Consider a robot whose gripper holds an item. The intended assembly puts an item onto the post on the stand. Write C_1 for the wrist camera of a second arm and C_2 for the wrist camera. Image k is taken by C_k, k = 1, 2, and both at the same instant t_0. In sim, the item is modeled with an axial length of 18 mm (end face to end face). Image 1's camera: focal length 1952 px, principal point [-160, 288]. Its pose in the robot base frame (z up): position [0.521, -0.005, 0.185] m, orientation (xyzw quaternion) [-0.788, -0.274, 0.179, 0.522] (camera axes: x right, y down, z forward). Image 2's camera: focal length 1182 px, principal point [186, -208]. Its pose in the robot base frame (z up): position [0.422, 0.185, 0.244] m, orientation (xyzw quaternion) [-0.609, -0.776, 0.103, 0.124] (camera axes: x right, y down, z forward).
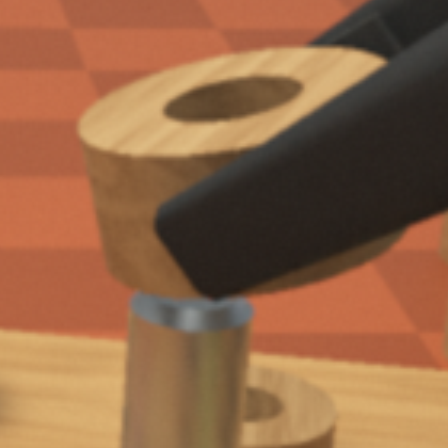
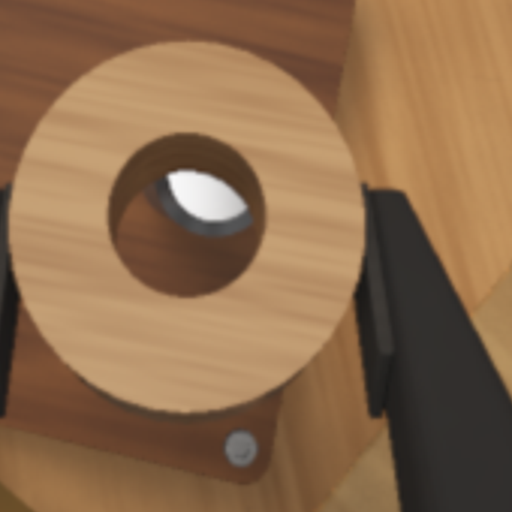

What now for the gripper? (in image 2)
Swing the item's rear end 4° right and 13° toward the bottom of the picture, pivoting on its leading end. Move the item 4.3 mm right and 8.2 mm toward the top of the picture. Then guide it straight on.
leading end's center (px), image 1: [256, 237]
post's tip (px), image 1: [192, 291]
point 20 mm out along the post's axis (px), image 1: [205, 139]
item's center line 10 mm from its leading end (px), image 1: [242, 159]
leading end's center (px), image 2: [186, 245]
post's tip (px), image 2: [215, 171]
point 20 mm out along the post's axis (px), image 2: [232, 170]
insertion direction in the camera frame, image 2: [-0.07, 0.31, 0.95]
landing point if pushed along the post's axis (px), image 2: [181, 241]
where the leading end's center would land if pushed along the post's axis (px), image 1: [248, 315]
